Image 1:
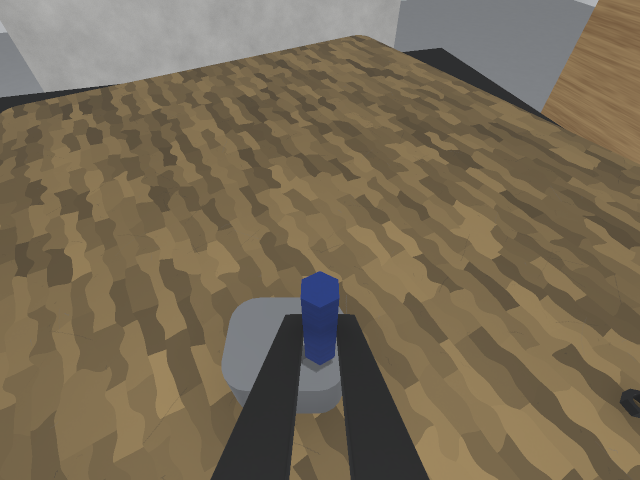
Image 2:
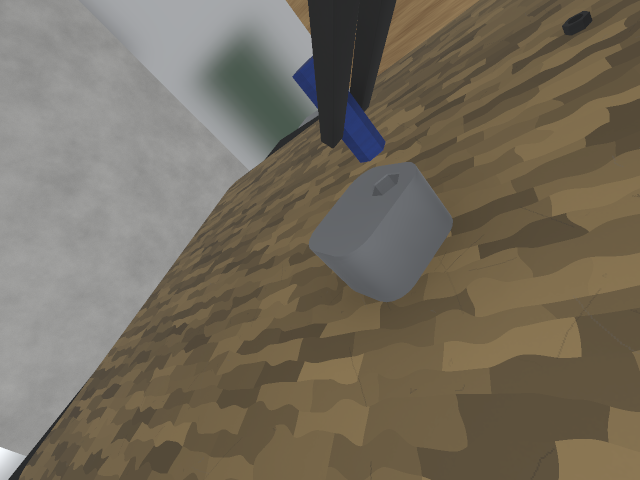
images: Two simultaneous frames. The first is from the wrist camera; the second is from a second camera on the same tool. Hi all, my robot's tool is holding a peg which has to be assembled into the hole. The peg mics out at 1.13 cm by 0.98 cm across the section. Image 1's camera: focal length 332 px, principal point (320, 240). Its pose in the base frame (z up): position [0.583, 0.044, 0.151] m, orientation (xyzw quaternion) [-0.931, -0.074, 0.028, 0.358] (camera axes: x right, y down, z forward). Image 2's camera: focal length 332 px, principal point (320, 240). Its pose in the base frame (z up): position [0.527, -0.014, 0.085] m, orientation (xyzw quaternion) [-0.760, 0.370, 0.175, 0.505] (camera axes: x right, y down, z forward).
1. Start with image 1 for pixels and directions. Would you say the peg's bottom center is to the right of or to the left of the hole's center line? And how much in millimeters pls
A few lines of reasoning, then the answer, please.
Bottom at (319, 349), hole at (316, 353)
Gap along the axis ≈ 14.2 mm
Pushed straight in, it lands at (319, 365)
Its miss has a component of 3.6 px right
Scale that way ≈ 2.67 px/mm
Offset = 3.6 / 2.67 = 1.3 mm
Answer: Right, 1.3 mm
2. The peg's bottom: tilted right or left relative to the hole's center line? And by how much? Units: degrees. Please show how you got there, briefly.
Bottom at (319, 349)
30 mm back along its center line: (319, 301)
If it were straight, that would be at (319, 301)
The difference has a component of 0.0 px left
At about 3.68 px/mm, that's 0.0 / 3.68 = 0.0 mm
Its upper end leans asin(0.0 / 30) = 0° that way
Answer: 0°
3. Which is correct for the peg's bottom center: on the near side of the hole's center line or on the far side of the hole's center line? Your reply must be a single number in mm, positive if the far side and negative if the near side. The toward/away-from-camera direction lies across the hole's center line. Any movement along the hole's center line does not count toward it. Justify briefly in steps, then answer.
Image 1: bottom at (319, 349), hole at (316, 353)
Image 2: bottom at (372, 152), hole at (384, 184)
Let g be the gap along the axis, d the offset away from image 1's camera, and s the offset to the right in image 1
s ≈ 1.3 mm
In image 1 it looks 1.5 mm out along the axis: 0.39 g + 0.92 d - 0.01 s = 1.5
In image 2 it looks 11.5 mm out along the axis: 0.9 g + 0.36 d + 0.23 s = 11.5
Solving: g = 14.2 mm, d = -4.4 mm
Answer: -4.4
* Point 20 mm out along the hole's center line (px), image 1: (315, 329)
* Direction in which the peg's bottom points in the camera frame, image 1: [0.00, 0.67, 0.74]
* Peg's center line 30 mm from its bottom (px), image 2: (318, 81)
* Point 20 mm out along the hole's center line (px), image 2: (353, 144)
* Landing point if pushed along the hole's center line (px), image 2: (394, 180)
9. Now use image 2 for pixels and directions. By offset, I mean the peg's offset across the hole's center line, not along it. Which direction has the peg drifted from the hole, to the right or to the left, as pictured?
It has drifted to the right.
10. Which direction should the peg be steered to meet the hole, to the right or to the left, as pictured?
It should be steered to the left.
